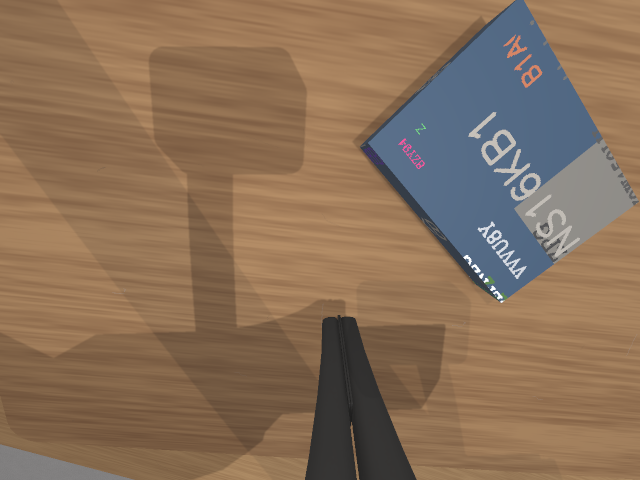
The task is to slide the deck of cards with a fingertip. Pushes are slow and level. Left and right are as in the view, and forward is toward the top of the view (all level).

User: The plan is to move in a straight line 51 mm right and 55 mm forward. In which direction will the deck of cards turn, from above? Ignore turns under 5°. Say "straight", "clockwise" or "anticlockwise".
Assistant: straight

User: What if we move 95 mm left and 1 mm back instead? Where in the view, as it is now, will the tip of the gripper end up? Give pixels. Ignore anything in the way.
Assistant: (130, 329)

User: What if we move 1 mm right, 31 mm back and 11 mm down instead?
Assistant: (338, 362)

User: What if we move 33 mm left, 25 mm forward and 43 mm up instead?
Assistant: (235, 341)

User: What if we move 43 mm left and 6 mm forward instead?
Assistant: (245, 316)

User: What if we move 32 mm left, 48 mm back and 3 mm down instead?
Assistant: (275, 402)
